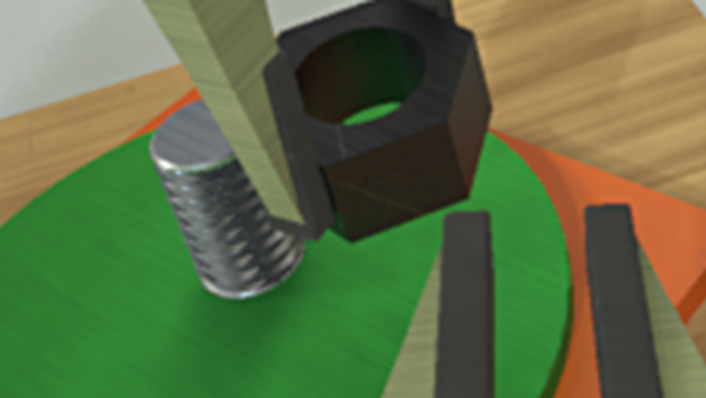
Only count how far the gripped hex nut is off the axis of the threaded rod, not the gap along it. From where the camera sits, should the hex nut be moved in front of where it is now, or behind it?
behind

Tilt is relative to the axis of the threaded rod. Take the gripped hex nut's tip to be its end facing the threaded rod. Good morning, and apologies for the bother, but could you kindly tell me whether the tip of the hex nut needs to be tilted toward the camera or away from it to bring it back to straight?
Toward

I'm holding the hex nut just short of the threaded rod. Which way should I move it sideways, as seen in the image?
Left.

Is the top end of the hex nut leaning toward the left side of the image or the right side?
Left side
